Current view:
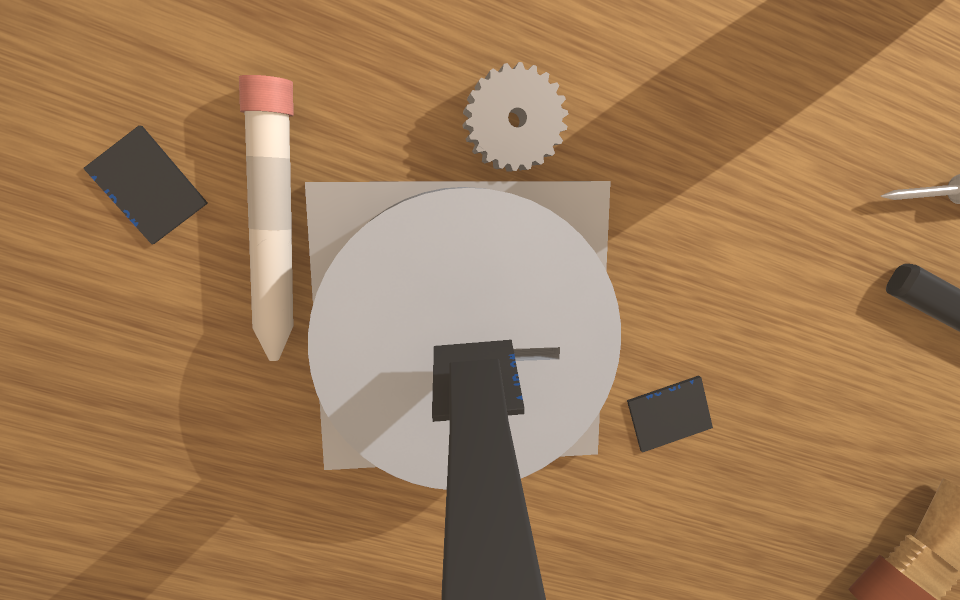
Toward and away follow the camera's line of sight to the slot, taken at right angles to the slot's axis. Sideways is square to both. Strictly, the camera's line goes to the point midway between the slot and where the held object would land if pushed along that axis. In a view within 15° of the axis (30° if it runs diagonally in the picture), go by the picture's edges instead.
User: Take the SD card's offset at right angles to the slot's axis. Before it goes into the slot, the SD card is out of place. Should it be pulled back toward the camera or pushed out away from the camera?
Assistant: Pushed out
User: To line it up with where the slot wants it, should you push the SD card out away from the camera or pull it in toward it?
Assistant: Push out
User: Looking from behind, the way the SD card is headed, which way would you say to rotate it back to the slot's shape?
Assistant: Clockwise.
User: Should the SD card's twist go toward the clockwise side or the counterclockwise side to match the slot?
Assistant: clockwise
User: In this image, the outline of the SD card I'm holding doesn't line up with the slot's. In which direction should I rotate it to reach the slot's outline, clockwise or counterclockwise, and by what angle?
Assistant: Clockwise, 5°.
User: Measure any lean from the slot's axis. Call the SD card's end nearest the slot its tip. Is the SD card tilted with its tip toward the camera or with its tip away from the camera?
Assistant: It's tilted 15° with its tip toward the camera.
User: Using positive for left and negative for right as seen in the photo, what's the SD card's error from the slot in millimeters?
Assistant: +12.6 mm
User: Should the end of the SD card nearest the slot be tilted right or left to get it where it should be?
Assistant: left
